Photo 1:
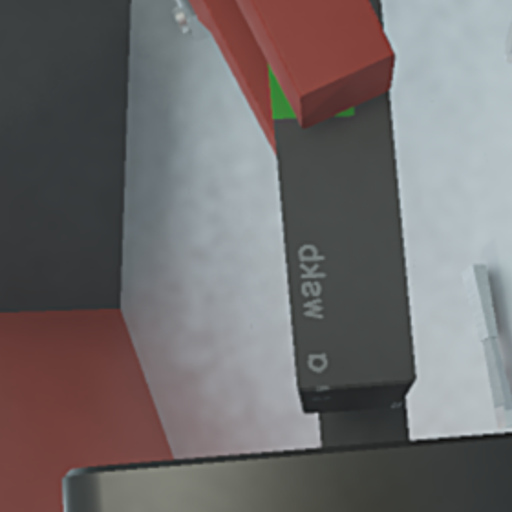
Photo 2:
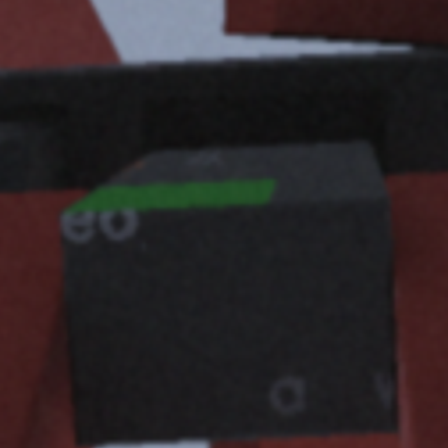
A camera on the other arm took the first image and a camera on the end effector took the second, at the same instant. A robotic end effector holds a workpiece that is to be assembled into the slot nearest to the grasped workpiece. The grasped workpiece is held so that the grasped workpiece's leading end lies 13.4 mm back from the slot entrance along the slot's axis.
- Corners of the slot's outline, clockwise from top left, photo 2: (139, 99), (386, 88), (394, 278), (151, 289)
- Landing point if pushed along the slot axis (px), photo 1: (362, 480)
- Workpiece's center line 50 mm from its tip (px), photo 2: (239, 301)
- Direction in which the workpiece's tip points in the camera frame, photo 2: [-0.01, -0.11, 0.99]
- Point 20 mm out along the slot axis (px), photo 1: (367, 359)
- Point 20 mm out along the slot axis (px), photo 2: (261, 208)
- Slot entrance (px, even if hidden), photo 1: (378, 479)
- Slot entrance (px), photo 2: (268, 189)
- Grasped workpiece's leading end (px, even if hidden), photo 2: (265, 224)
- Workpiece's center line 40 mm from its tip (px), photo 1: (333, 162)
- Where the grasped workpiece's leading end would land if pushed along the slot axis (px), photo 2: (270, 211)
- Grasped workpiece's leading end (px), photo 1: (354, 400)
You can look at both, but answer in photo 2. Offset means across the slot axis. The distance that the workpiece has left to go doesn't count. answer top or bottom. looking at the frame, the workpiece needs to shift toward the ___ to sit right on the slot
top
